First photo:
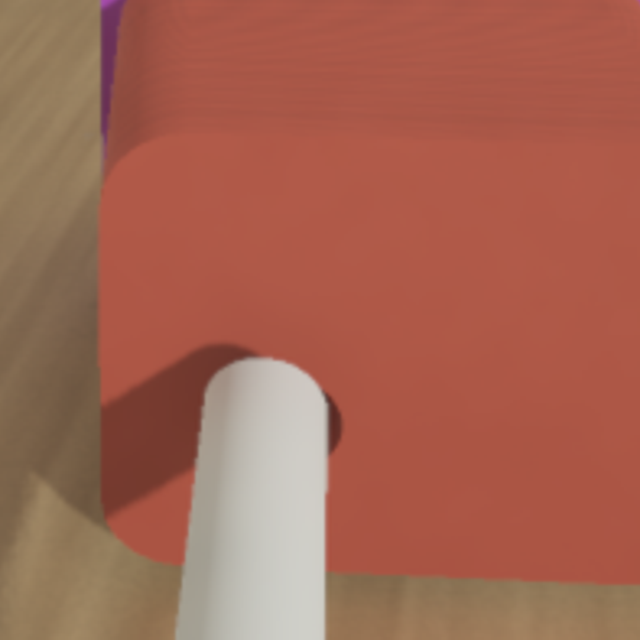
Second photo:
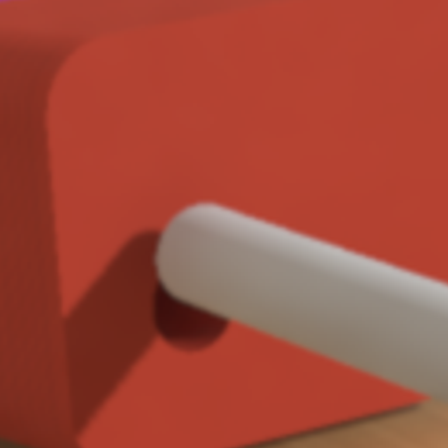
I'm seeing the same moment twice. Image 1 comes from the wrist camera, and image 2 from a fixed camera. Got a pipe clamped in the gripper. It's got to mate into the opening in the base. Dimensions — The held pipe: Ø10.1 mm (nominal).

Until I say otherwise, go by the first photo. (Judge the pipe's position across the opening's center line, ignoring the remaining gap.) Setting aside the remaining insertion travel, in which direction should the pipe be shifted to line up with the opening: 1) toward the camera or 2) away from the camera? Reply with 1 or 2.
2
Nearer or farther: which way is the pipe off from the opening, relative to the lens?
Nearer
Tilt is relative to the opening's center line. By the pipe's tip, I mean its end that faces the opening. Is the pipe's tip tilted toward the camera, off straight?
Yes.
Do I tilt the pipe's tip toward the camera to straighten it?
No.
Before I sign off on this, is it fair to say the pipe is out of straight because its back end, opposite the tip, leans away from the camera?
Yes
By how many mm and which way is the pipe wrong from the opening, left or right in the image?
1.4 mm left
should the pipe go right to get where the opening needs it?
yes
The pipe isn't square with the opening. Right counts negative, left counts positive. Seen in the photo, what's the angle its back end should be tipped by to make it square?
-6°
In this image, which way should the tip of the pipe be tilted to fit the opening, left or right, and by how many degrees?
Left, 6 degrees
